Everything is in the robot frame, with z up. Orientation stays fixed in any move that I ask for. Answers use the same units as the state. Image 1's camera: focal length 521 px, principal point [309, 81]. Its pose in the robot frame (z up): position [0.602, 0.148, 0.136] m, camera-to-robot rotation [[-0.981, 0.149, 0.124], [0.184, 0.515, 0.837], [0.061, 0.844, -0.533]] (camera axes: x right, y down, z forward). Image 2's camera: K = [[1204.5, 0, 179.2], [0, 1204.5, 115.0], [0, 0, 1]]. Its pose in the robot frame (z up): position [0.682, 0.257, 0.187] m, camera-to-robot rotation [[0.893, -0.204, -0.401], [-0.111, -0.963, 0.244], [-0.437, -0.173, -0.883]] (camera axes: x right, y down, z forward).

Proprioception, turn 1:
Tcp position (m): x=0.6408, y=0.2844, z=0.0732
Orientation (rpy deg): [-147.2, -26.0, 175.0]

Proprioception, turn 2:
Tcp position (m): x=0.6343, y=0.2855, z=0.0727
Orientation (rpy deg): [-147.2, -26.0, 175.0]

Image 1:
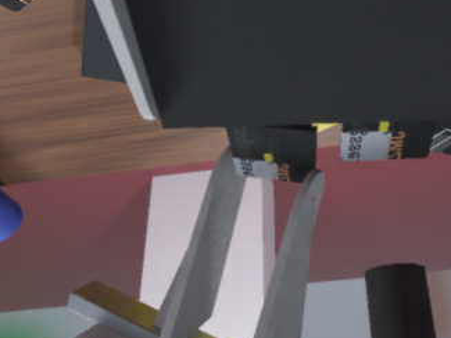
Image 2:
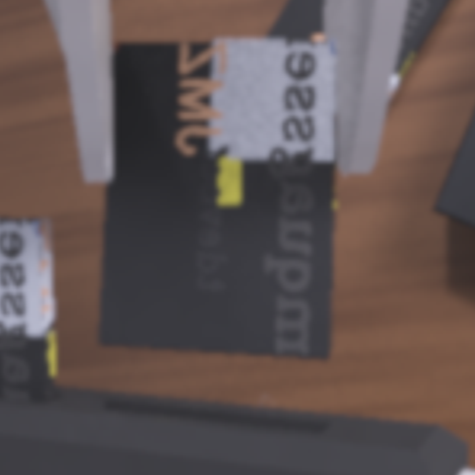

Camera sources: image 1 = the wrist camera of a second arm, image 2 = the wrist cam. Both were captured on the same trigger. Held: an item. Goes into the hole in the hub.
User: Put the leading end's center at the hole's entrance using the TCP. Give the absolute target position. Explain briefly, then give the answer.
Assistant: Now at x=0.6343, y=0.2855, z=0.0727
Move by x=-0.0013, y=-0.0061, z=0.0005
x: 0.6343 - 0.0013 = 0.6330
y: 0.2855 - 0.0061 = 0.2794
z: 0.0727 + 0.0005 = 0.0732
Final answer: x=0.6330, y=0.2794, z=0.0732
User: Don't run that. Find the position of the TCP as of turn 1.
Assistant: x=0.6408, y=0.2844, z=0.0732
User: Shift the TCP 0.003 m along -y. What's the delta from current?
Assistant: x=0.0000, y=-0.0030, z=0.0000
